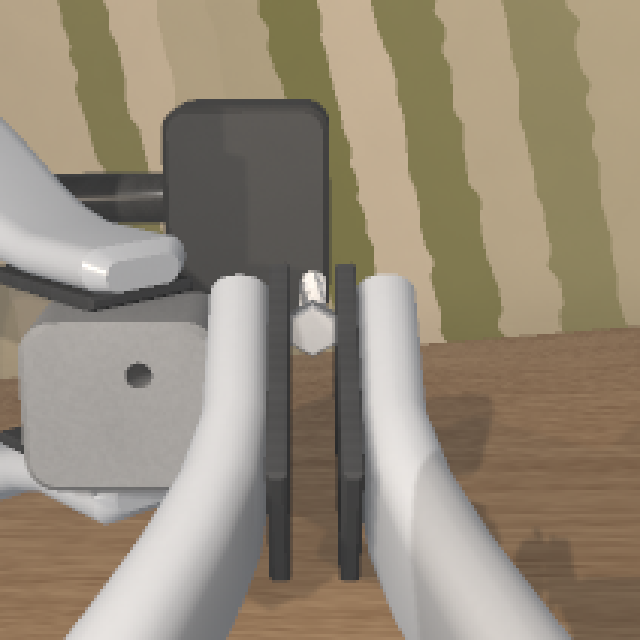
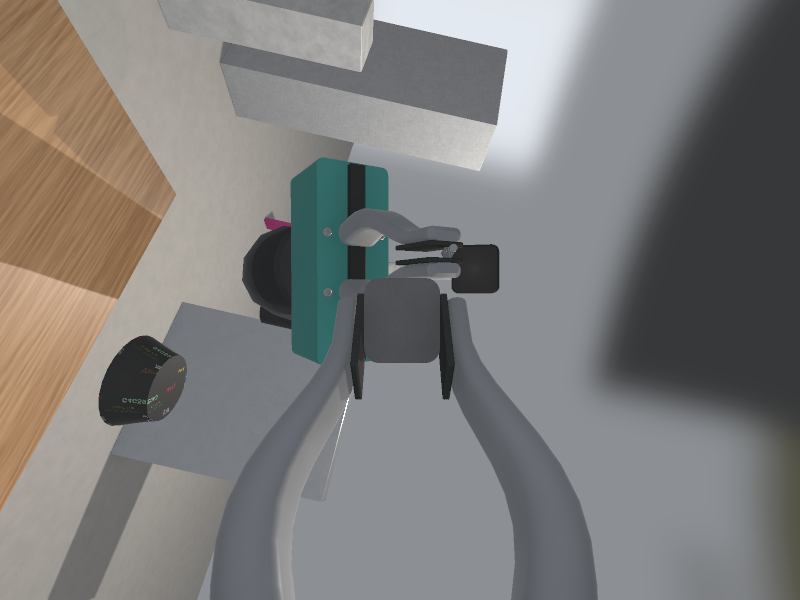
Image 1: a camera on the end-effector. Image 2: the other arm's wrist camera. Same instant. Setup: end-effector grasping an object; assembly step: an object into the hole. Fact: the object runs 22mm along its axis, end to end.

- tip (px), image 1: (313, 283)
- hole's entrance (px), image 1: (138, 375)
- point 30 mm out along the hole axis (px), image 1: (102, 460)
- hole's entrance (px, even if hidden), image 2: (415, 309)
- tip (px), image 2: (453, 247)
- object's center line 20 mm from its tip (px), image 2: (447, 252)
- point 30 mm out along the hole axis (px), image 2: (412, 306)
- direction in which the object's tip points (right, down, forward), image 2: [0.00, 0.02, -1.00]
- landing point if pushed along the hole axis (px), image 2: (457, 244)
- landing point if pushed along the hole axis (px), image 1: (312, 264)
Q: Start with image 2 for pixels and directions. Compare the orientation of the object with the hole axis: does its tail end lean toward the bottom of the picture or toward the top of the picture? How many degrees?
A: down, 1 degree
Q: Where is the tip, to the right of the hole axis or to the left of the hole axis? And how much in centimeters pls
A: right, 1.5 cm
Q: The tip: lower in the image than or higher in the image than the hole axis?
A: higher
